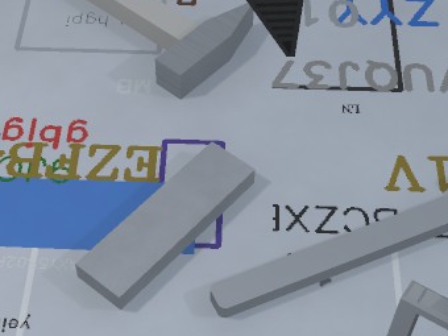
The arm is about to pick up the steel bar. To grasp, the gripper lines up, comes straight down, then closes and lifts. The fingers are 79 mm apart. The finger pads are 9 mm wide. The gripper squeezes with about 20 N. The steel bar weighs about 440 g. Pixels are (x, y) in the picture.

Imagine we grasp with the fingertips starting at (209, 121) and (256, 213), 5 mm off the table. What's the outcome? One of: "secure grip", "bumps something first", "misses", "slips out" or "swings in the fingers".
slips out
